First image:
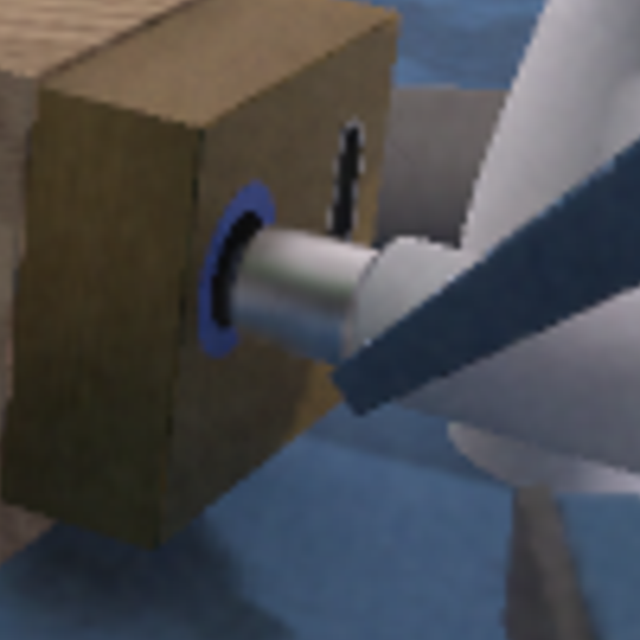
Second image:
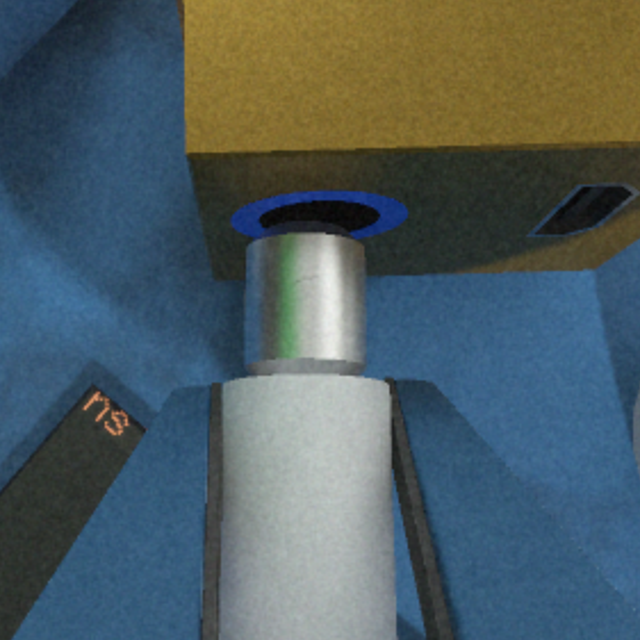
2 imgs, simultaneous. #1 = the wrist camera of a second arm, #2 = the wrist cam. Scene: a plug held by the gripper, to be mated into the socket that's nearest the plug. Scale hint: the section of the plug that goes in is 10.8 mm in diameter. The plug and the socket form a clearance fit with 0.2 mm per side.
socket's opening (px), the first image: (236, 270)
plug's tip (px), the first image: (244, 277)
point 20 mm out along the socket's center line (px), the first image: (443, 326)
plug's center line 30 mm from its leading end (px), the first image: (557, 363)
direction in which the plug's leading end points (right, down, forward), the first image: [-0.85, -0.21, 0.49]
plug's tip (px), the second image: (305, 233)
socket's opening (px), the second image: (319, 218)
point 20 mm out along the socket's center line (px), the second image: (329, 440)
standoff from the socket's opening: 1.4 mm
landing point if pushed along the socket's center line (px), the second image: (304, 219)
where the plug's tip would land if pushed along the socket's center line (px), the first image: (230, 273)
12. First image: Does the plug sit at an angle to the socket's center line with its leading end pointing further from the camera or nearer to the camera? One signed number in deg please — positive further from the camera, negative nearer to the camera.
+2
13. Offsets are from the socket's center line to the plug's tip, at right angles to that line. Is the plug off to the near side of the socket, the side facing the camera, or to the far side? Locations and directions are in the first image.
near
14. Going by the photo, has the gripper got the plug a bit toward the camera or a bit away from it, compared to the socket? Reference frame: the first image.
A bit toward the camera, 1.2 mm.
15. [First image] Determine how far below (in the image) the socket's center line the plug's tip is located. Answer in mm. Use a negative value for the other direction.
+0.5
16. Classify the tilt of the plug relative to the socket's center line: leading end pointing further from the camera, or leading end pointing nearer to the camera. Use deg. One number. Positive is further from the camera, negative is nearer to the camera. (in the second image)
+1
